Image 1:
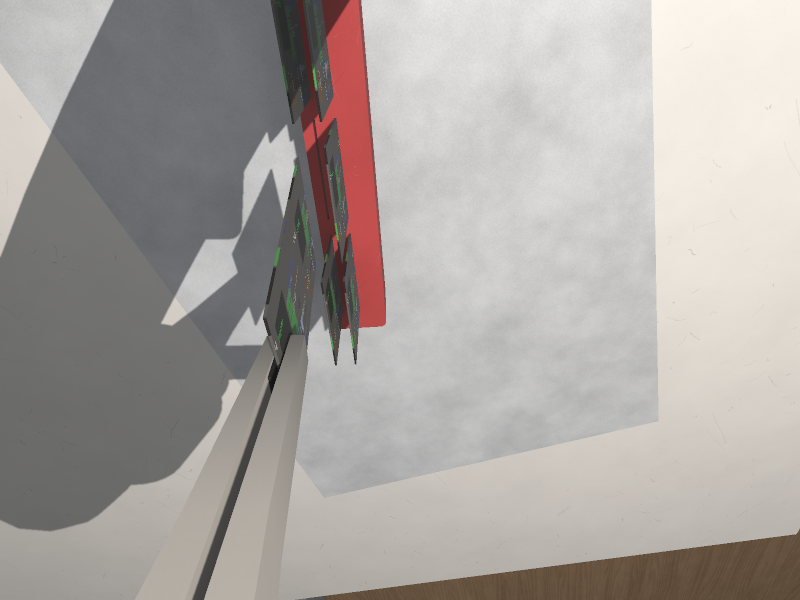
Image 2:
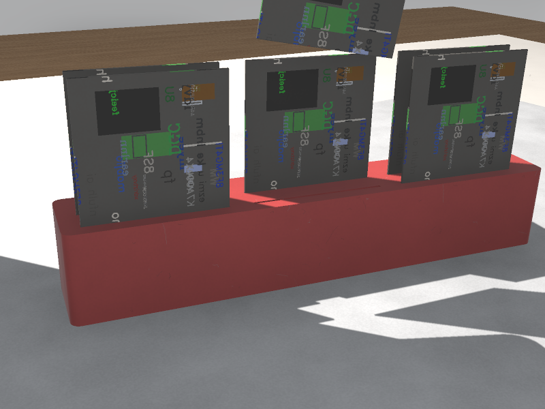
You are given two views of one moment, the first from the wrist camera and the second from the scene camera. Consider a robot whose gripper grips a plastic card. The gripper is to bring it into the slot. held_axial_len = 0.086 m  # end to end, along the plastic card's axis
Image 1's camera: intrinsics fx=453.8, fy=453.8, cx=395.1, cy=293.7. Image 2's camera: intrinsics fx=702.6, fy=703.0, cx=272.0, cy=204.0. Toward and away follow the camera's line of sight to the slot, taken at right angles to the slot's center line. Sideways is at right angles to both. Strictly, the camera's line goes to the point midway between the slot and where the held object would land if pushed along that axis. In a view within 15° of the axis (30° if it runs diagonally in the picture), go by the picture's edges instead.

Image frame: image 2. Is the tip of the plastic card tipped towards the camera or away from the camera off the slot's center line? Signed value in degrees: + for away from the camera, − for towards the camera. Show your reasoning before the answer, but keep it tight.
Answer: If it were straight, the plastic card would be seen about 80° from end-on
It's seen about 85° from end-on
Its back end leans 85 - 80 = 5° away from the camera, so its tip points towards the camera
=> -5
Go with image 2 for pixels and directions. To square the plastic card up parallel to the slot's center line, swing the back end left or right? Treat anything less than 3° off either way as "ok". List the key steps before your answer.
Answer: Tip at (326, 49)
10 mm back along its center line: (332, 20)
If it were straight, that would be at (328, 20)
The difference has a component of 4.1 px right
At about 2.83 px/mm, that's 4.1 / 2.83 = 1.4 mm
Its back end leans asin(1.4 / 10) = 8° that way, so its tip points left
=> left
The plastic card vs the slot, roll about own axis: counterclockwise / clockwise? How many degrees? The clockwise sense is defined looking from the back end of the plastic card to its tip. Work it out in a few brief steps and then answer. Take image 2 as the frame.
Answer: Across its tip, its midline runs from (259, 39) to (388, 58)
Matched to the slot, that would run from (261, 39) to (386, 57)
So it's rolled about 3° clockwise
=> 3° clockwise
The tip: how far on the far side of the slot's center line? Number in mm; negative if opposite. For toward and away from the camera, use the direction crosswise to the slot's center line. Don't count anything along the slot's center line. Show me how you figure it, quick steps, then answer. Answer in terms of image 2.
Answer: Image 2: tip at (326, 49), slot at (319, 194)
Image 1: tip at (307, 216), slot at (321, 172)
Let g be the gap along the axis, d the offset away from image 2's camera, and s the offset to the right in image 2
s ≈ 0.0 mm
In image 2 it looks 52.1 mm out along the axis: 0.93 g + 0.37 d = 52.1
In image 1 it looks 0.0 mm across the axis (right is positive): 1.0 d - 0.02 s = 0.0
Solving: g = 56.0 mm, d = 0.0 mm
=> 0.0
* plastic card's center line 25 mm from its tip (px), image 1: (302, 252)
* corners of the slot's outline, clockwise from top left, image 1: (312, 121), (314, 121), (329, 217), (327, 217)
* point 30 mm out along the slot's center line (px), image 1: (314, 193)
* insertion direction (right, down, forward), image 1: [-0.03, -0.56, 0.83]
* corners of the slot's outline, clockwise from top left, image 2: (256, 202), (377, 185), (378, 186), (257, 203)
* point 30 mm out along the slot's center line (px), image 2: (323, 119)
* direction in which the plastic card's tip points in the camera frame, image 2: [-0.17, 0.94, 0.30]
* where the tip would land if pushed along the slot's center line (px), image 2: (319, 194)
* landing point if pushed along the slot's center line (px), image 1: (321, 172)
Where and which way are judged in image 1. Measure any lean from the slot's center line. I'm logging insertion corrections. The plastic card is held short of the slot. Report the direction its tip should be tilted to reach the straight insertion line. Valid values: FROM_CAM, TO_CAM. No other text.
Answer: FROM_CAM
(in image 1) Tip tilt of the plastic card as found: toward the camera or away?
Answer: As found, the tip is tilted 8° toward the camera.
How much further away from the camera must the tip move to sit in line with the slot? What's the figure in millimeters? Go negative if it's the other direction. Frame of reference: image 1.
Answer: 0.0
